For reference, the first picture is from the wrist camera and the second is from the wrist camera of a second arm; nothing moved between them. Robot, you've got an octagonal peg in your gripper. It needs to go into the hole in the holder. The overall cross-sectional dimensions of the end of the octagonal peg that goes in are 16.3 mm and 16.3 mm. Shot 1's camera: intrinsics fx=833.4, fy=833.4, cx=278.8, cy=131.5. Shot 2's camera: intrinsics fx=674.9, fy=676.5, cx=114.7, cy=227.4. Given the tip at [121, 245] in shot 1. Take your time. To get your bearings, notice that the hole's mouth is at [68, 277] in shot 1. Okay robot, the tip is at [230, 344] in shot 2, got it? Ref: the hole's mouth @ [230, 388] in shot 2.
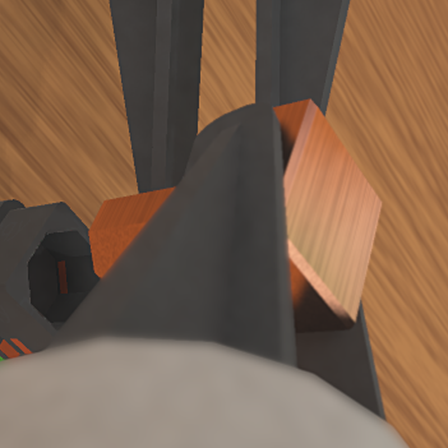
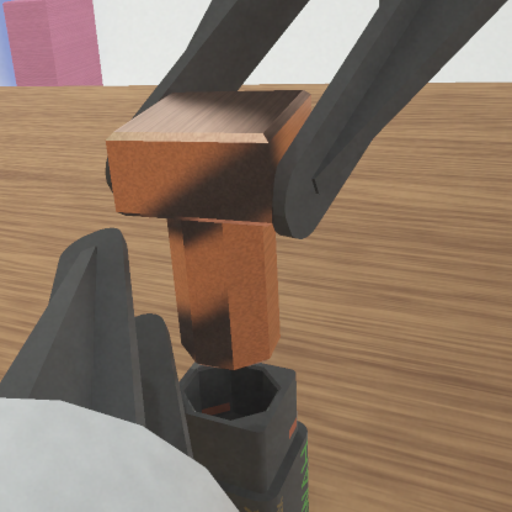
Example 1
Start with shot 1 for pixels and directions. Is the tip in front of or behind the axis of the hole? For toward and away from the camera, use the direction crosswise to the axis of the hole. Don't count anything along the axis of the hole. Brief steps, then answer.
Shot 1: tip at [121, 245], hole at [68, 277]
Shot 2: tip at [230, 344], hole at [230, 388]
Let g be the gap along the axis, d the offset away from shot 1's camera, and s the offset downward in shot 1
s ≈ -4.6 mm
In shot 1 it looks 9.2 mm out along the axis: 0.66 g + 0.75 d + 0.02 s = 9.2
In shot 2 it looks 7.6 mm out along the axis: 0.81 g - 0.19 d + 0.55 s = 7.6
Solving: g = 12.8 mm, d = 1.1 mm
So: Behind

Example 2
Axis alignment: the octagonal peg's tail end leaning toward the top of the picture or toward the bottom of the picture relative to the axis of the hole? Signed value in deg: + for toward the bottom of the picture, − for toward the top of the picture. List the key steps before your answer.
Tip at [121, 245]
30 mm back along its center line: [262, 224]
If it were straight, that would be at [260, 229]
The difference has a component of 4.8 px toward the top of the picture
At about 6.48 px/mm, that's 4.8 / 6.48 = 0.7 mm
Its tail end leans asin(0.7 / 30) = 1° that way, so its tip points toward the bottom of the picture
So: -1

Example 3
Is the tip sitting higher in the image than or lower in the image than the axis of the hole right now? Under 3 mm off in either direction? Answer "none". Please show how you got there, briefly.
Tip at [121, 245], hole at [68, 277]
Gap along the axis ≈ 12.8 mm
Pushed straight in, it lands at [70, 251]
Its miss has a component of 25.8 px toward the top of the picture
Scale that way ≈ 5.55 px/mm
Offset = 25.8 / 5.55 = 4.6 mm
So: Higher

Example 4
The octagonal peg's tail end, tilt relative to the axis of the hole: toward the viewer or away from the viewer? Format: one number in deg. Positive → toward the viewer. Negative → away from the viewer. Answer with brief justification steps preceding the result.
If it were straight, the octagonal peg would be seen about 45° from end-on
It's seen about 47° from end-on
Its tail end leans 47 - 45 = 2° away from the viewer, so its tip points toward the viewer
So: -2
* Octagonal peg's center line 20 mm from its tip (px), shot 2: [222, 244]
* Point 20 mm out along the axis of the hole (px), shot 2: [224, 296]
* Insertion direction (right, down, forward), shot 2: [0.12, 0.92, 0.37]
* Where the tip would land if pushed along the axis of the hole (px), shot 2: [234, 403]

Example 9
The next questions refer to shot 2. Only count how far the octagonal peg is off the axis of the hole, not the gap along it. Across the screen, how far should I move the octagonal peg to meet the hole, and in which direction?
0.6 mm to the left

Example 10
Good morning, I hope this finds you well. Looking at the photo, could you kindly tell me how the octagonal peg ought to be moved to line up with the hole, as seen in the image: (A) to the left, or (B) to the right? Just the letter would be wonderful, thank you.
A
